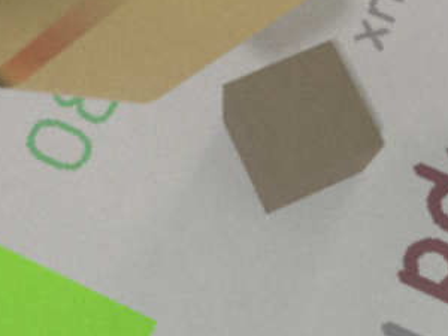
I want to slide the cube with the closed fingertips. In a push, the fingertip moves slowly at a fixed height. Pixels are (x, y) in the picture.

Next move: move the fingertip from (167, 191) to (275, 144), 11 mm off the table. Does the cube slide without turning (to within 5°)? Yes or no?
Yes

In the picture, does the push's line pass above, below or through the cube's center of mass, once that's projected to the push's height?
Through it

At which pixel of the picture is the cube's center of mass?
(297, 131)

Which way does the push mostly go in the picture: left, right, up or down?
right
